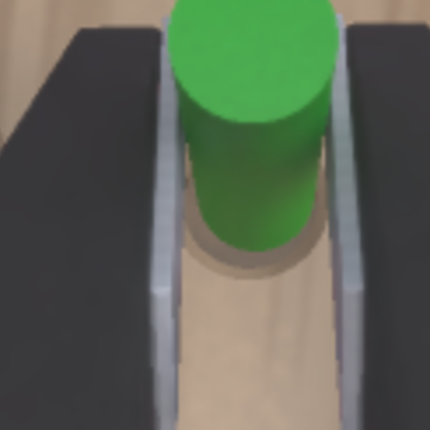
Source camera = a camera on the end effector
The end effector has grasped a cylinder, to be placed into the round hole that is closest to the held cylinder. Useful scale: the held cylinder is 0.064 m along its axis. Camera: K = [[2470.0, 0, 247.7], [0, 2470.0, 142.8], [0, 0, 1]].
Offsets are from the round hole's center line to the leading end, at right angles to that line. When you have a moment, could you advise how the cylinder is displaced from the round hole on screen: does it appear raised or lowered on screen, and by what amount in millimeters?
Lowered, 0.9 mm
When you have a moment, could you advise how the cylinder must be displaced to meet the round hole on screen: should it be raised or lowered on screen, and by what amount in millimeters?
Raised, 0.9 mm
